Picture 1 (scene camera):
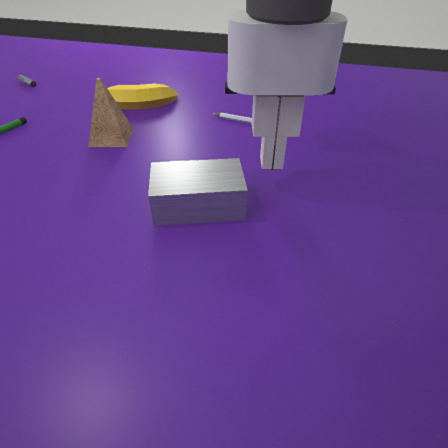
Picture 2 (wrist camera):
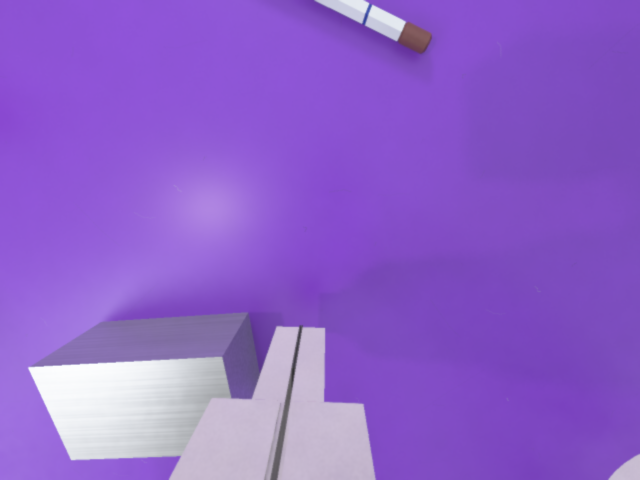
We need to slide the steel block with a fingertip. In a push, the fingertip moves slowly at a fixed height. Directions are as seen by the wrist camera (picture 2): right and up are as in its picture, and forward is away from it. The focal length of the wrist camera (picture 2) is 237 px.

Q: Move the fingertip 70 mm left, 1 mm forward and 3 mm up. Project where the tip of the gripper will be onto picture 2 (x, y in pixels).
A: (148, 340)

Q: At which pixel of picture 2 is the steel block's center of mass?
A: (165, 381)

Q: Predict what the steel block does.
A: It slides, and turns counterclockwise by about 30° (seen from above).

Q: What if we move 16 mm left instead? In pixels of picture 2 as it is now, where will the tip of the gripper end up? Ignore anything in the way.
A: (265, 347)

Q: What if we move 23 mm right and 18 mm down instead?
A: (351, 388)
